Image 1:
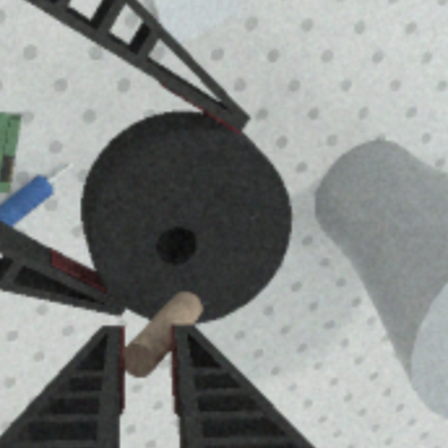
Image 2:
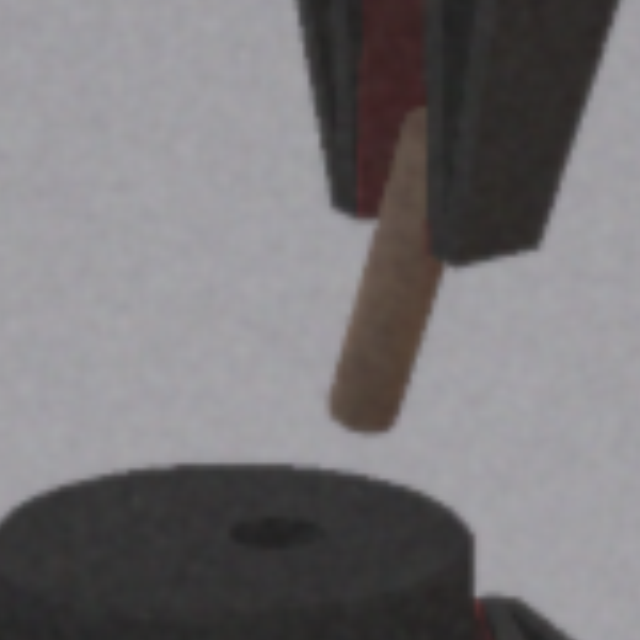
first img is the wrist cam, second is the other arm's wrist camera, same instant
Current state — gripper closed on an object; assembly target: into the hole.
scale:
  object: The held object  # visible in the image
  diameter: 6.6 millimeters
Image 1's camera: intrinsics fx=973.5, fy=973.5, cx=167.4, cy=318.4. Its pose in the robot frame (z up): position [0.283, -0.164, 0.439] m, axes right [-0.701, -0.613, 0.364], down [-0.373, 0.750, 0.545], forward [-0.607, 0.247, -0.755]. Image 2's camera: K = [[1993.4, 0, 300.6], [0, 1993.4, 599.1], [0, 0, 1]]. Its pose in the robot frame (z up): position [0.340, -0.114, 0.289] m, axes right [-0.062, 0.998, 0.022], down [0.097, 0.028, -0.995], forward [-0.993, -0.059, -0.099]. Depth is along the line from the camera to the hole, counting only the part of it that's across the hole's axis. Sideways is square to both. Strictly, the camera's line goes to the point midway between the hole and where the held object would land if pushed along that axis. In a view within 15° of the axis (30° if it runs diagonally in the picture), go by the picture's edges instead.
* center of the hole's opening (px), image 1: [177, 246]
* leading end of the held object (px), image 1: [186, 306]
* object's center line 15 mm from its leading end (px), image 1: [163, 331]
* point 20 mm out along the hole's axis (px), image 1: [196, 284]
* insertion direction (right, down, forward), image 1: [-0.18, -0.43, 0.88]
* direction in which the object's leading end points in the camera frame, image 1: [0.31, -0.33, 0.89]
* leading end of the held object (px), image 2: [362, 409]
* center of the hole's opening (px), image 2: [276, 533]
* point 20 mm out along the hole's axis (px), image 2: [276, 311]
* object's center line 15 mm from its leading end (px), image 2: [401, 278]
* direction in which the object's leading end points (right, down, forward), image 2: [-0.20, 0.67, 0.71]
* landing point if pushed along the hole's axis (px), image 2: [360, 514]
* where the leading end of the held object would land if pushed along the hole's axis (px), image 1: [177, 287]

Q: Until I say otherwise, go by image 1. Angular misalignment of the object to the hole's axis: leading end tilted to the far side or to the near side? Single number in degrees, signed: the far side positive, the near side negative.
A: 17.2

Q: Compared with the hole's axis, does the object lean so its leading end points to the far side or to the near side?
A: far side

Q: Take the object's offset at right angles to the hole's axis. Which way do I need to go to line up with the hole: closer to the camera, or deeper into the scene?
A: Closer to the camera.

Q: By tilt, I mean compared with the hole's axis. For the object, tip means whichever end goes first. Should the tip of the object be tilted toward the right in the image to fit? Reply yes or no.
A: no

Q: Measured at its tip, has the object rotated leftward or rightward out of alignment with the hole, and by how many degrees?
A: Rightward, 23.1°

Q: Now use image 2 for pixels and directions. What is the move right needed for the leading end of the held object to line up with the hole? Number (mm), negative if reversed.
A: -7.6

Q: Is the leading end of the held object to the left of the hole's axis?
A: no

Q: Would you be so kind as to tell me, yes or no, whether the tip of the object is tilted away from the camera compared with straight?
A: Yes

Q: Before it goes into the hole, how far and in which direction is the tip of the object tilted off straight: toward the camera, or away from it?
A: 26.4° away from the camera
